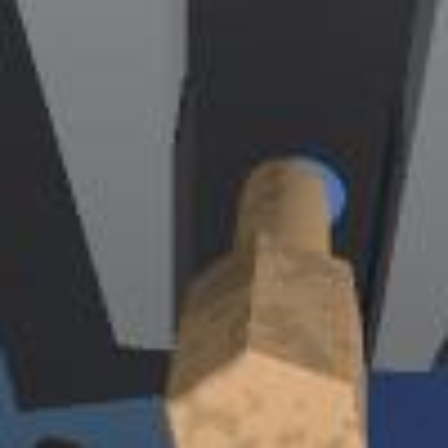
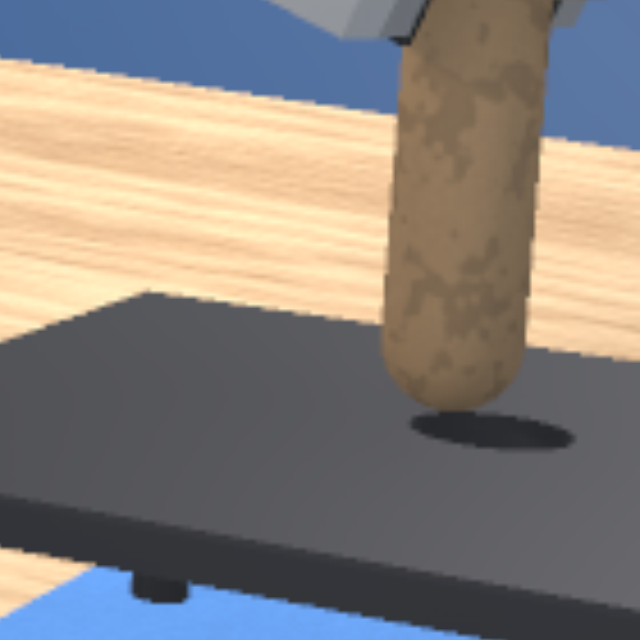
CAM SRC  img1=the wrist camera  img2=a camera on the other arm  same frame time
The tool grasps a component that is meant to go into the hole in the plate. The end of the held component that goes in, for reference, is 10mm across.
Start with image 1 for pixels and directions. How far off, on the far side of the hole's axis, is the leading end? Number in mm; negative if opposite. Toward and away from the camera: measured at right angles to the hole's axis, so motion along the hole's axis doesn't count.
-2.9
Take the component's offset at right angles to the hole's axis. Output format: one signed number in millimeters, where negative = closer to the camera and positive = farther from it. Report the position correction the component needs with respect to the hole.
2.9
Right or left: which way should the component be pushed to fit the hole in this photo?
It should be pushed to the right.
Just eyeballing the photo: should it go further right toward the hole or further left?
It should go further right.
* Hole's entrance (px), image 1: (295, 202)
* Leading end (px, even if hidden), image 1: (286, 183)
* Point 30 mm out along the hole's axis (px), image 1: (286, 335)
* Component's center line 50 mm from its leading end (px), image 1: (266, 429)
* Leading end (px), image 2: (447, 409)
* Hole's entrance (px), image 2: (491, 430)
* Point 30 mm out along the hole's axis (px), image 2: (526, 1)
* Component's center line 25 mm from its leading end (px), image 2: (474, 53)
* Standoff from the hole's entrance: 1.2 mm
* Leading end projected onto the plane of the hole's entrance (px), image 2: (446, 425)
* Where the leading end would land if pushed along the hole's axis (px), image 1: (286, 179)
